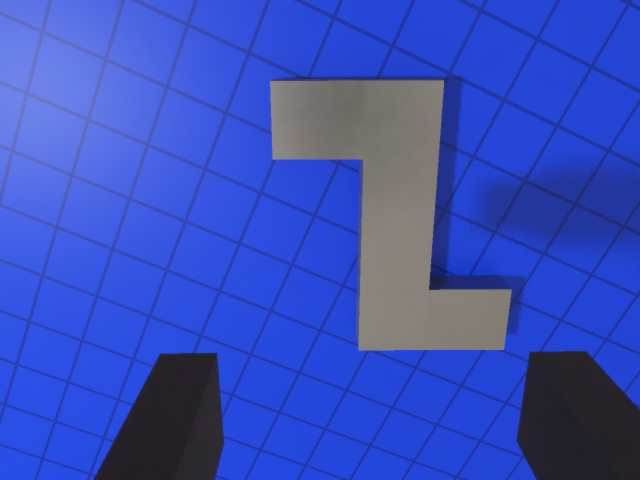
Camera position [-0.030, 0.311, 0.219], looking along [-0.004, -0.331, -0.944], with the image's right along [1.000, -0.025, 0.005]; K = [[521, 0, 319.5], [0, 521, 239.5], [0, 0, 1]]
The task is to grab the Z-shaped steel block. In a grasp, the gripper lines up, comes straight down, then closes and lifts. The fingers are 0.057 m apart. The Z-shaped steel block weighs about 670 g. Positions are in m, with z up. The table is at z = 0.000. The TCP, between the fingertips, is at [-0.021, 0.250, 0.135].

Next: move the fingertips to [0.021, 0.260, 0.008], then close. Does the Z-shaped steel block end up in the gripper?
No

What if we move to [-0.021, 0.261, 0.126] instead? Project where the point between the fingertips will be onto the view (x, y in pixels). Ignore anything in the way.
[367, 320]

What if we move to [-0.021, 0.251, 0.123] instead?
[365, 356]

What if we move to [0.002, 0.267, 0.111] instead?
[464, 260]

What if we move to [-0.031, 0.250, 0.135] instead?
[318, 394]
